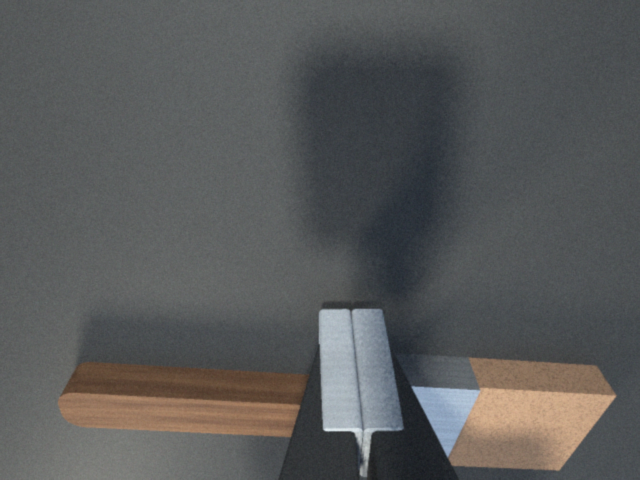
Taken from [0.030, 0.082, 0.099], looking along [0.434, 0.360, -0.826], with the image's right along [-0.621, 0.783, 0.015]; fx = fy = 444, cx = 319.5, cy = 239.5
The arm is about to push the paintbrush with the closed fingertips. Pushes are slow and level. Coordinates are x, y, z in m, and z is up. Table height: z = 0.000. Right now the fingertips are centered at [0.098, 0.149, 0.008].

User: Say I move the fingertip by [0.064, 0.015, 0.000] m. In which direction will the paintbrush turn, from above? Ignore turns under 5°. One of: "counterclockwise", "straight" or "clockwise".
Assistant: counterclockwise

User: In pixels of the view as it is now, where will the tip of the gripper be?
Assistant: [266, 447]

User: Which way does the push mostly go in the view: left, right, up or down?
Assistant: down

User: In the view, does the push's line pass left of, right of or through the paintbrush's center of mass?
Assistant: Left of it

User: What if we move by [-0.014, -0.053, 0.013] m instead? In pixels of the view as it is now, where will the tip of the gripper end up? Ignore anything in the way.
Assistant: [207, 233]

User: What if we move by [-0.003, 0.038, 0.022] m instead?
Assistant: [466, 442]

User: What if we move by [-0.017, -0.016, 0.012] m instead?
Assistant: [349, 302]

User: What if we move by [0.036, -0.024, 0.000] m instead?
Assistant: [215, 365]

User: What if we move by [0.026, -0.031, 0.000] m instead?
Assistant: [210, 337]
